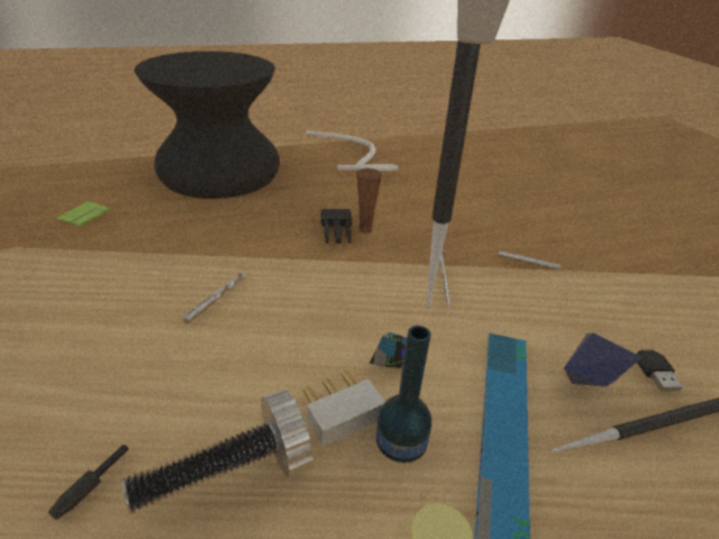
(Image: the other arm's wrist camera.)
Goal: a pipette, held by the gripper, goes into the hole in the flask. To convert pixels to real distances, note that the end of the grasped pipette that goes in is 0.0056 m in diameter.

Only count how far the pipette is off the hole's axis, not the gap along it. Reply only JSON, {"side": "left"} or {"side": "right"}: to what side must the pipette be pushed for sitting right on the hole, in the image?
{"side": "left"}

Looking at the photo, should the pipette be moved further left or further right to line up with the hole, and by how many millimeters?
Further left, 1.6 mm

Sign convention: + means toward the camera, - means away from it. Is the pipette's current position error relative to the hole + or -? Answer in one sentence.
The error is -.

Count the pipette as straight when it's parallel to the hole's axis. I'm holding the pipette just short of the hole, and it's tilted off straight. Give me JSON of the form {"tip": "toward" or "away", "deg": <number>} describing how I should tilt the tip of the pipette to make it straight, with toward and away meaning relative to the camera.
{"tip": "away", "deg": 6}
